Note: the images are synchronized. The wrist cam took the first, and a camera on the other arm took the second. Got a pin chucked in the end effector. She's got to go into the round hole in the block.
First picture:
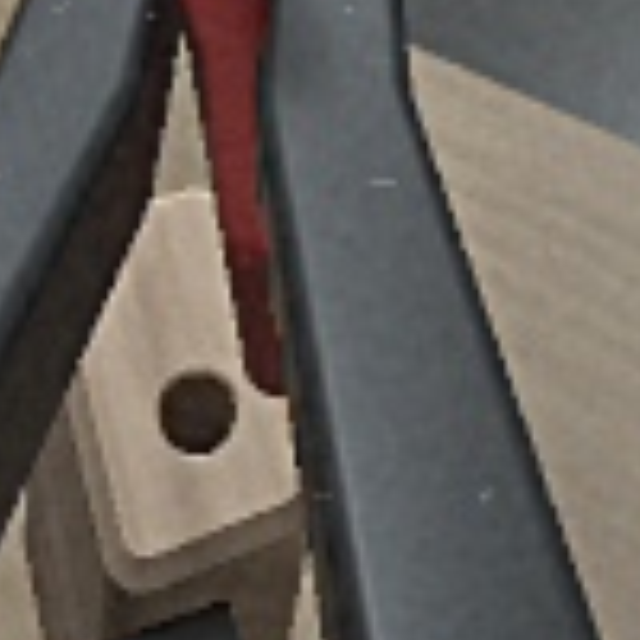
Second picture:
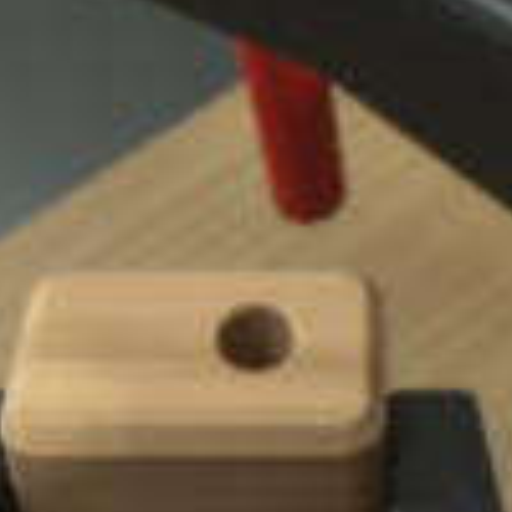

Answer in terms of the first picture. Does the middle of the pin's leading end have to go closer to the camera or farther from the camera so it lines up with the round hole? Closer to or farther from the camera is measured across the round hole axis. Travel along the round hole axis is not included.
farther

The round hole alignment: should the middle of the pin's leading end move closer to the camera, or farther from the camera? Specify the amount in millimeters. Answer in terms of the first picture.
1.9 mm farther

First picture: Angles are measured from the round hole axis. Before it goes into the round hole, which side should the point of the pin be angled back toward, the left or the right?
It should be angled back toward the left.

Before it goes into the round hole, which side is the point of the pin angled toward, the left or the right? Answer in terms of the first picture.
It's angled toward the right.
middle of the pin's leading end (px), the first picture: [282, 358]
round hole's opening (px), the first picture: [198, 411]
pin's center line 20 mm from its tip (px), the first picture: [257, 202]
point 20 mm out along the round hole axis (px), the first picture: [216, 266]
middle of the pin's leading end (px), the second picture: [309, 193]
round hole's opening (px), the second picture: [257, 336]
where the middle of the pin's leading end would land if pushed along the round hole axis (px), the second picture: [313, 289]
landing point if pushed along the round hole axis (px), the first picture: [269, 443]

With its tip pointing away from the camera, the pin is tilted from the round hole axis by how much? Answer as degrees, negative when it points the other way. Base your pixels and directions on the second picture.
10

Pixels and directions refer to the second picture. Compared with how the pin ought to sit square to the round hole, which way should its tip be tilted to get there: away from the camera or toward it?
Toward it
